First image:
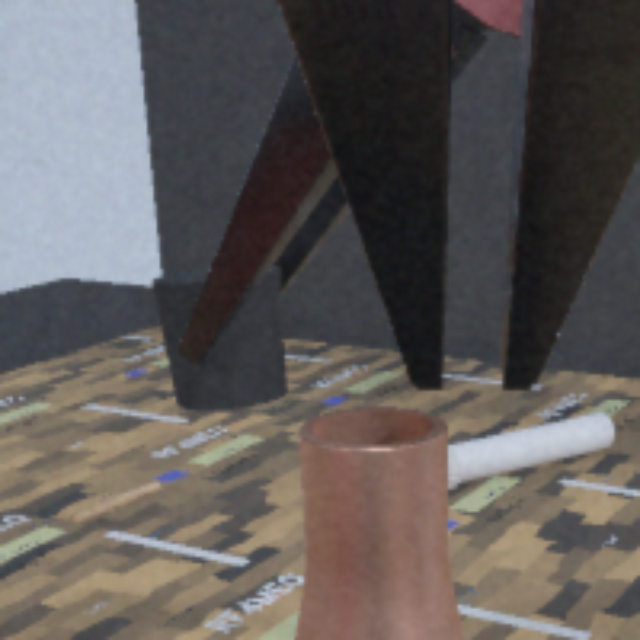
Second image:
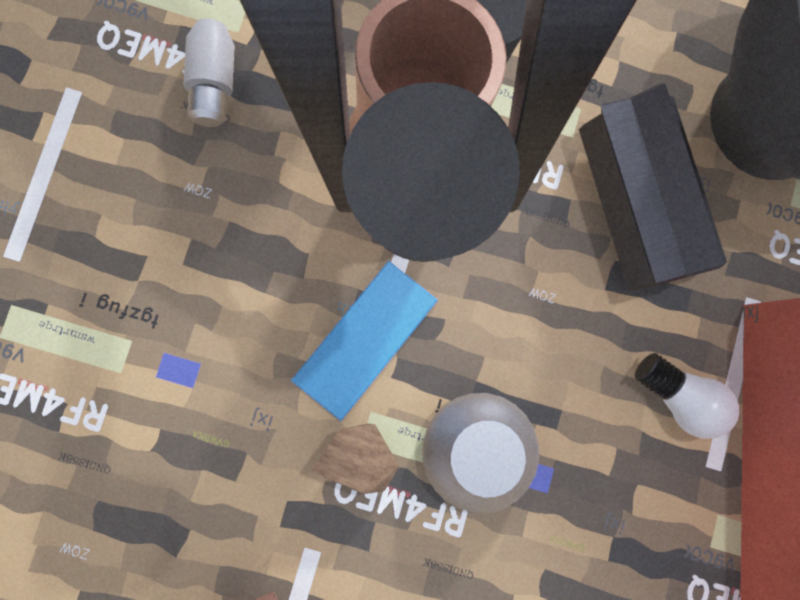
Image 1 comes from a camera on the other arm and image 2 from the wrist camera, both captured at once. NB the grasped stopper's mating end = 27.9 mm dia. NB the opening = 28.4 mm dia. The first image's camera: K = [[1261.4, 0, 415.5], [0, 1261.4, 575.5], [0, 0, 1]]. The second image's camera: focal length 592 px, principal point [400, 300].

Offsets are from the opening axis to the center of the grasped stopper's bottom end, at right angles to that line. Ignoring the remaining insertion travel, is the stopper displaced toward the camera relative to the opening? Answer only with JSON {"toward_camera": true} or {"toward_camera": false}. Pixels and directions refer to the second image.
{"toward_camera": true}
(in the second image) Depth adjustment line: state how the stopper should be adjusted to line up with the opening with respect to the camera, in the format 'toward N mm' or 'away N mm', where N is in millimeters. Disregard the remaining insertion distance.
away 34.5 mm
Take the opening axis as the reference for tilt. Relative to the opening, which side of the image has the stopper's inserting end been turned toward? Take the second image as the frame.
Right
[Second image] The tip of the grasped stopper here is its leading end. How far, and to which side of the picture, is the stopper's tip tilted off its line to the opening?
2° to the right
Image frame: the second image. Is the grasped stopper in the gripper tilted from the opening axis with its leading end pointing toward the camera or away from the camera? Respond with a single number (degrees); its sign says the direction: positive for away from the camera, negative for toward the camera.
+5
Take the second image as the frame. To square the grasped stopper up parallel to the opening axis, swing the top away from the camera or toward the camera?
Away
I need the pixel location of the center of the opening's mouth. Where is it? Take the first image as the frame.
[373, 426]
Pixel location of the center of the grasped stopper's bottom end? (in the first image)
[232, 398]
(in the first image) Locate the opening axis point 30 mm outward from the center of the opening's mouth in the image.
[369, 297]
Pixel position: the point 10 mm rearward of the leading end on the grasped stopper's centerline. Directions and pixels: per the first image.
[226, 356]
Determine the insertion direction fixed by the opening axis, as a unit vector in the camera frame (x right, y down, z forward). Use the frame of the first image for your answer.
[0.02, 0.92, 0.40]
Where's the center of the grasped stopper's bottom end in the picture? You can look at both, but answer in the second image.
[423, 200]
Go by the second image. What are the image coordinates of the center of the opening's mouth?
[431, 55]
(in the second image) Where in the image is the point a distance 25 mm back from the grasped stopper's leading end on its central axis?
[429, 176]
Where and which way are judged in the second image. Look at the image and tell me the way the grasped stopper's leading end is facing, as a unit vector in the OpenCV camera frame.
[0.00, 0.00, 1.00]
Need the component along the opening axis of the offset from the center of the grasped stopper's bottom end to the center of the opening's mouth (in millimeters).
4.8 mm
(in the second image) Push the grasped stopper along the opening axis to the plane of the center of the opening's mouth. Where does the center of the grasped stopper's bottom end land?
[421, 206]
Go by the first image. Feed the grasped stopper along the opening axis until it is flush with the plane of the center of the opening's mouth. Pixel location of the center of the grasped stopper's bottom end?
[234, 417]
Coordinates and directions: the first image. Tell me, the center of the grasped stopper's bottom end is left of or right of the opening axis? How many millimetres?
Left, 32.7 mm
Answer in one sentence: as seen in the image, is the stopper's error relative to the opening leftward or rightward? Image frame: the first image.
Its error is leftward.
